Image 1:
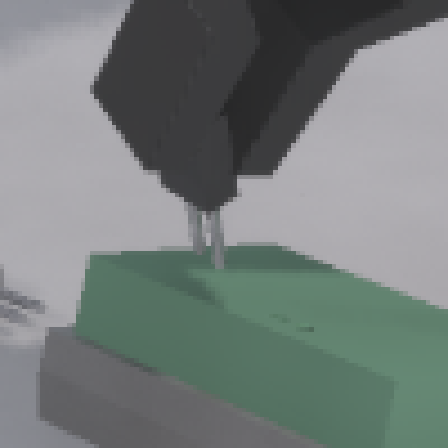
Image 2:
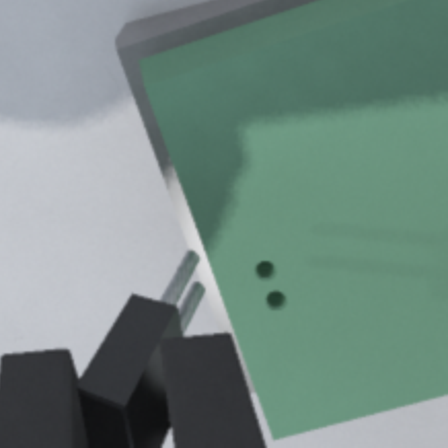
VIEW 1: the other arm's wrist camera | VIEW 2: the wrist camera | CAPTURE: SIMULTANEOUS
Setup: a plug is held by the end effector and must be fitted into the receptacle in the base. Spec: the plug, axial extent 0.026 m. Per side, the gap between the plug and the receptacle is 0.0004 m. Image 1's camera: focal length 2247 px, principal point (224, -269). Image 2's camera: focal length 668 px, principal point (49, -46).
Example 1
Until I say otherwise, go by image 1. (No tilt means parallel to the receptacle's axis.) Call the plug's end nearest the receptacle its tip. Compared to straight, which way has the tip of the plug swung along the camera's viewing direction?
Away from the camera
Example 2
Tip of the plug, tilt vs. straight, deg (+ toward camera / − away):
-26°
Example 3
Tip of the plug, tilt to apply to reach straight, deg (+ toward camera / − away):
26°
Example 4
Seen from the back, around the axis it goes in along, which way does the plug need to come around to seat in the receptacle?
Counterclockwise
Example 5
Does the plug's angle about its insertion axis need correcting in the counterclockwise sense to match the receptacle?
Yes.
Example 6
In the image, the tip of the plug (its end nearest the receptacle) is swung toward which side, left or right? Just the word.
right
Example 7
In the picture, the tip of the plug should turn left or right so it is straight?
left
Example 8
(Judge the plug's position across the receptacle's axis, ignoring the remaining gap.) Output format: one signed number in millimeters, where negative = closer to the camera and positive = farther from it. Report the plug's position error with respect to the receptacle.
-1.6
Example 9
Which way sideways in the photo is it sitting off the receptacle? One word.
left
